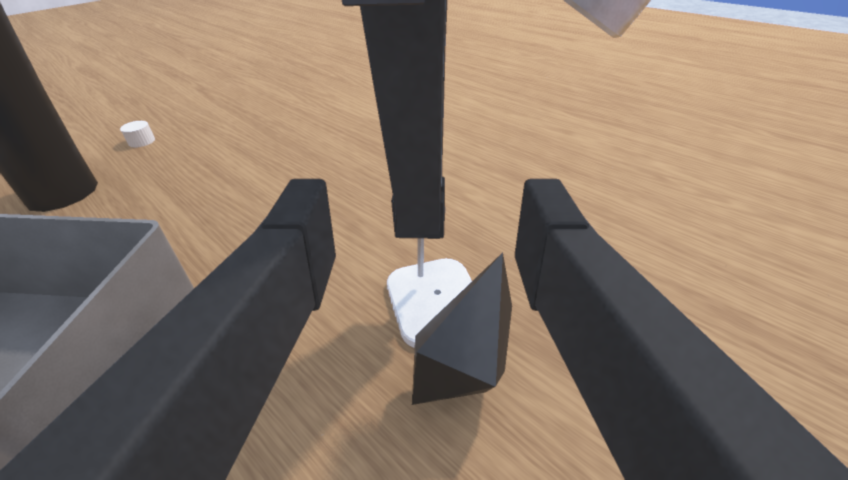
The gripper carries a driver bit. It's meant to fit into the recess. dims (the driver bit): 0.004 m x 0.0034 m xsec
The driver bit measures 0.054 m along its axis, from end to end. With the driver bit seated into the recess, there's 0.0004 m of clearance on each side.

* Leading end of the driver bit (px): (420, 275)
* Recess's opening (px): (437, 292)
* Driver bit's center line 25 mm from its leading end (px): (420, 245)
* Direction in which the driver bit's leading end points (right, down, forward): [-0.02, 0.72, 0.69]
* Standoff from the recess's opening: 8.3 mm
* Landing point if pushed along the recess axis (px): (421, 285)

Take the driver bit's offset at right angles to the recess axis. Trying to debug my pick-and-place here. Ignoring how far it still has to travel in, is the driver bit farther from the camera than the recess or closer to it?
Farther

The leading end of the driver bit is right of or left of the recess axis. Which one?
Left

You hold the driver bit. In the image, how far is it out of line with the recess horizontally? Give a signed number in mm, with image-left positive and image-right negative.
+9.6 mm

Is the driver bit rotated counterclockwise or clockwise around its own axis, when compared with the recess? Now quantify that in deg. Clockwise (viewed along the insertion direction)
Can't tell exactly from this view: somewhere between 42 degrees clockwise and 4 degrees counterclockwise. A closer look or another angle would help.

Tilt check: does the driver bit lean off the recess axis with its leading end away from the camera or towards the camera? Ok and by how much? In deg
Away, 4 degrees

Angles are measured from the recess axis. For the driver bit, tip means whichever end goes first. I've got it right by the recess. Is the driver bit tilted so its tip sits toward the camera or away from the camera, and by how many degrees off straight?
Tip away from the camera, 4°
